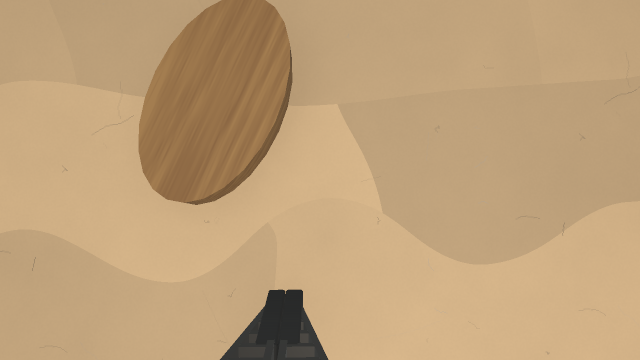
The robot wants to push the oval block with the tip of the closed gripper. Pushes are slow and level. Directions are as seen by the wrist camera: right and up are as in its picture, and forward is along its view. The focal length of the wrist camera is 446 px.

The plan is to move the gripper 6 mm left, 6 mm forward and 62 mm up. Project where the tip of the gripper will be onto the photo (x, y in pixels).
(271, 122)

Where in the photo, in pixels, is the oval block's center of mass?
(220, 102)

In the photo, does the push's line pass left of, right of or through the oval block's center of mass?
Right of it

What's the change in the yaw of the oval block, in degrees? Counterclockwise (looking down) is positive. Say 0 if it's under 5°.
13
